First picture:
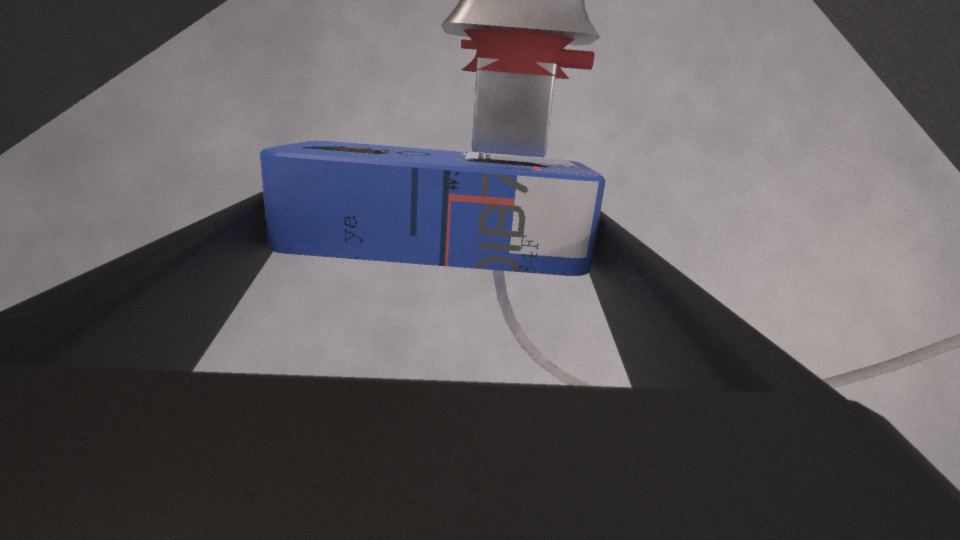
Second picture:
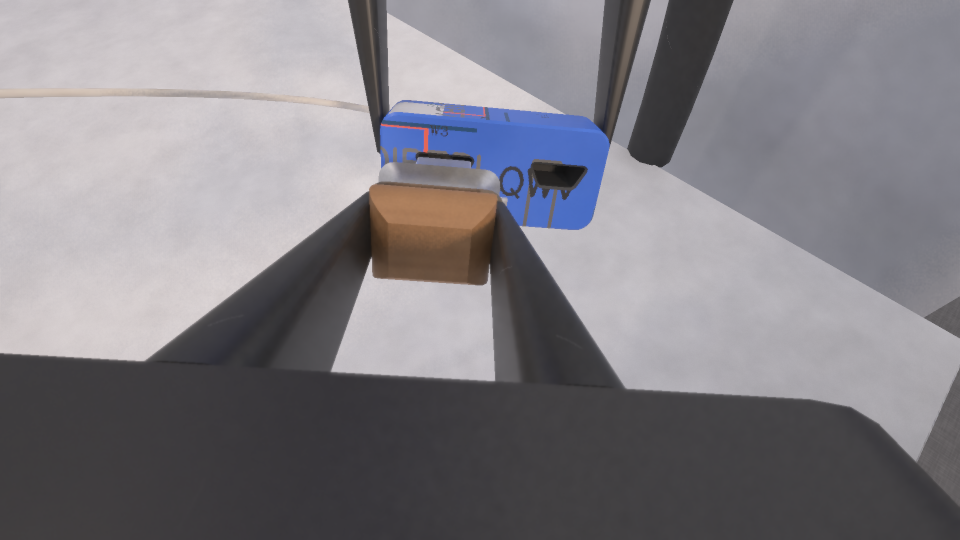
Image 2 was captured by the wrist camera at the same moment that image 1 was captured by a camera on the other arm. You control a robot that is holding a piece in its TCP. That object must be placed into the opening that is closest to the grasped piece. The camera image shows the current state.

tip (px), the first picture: (507, 153)
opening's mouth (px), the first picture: (507, 162)
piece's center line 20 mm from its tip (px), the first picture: (514, 79)
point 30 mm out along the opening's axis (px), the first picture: (517, 50)
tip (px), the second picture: (444, 169)
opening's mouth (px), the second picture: (444, 167)
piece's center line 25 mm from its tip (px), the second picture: (440, 190)
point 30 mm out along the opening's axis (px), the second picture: (439, 193)
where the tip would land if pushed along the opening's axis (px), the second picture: (444, 167)
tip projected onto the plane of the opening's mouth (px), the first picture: (507, 162)

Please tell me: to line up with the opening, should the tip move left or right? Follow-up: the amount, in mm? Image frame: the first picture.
0 mm

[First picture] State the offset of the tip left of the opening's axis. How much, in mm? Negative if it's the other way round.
0

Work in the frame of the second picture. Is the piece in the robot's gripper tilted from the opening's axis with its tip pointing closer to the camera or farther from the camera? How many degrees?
0°
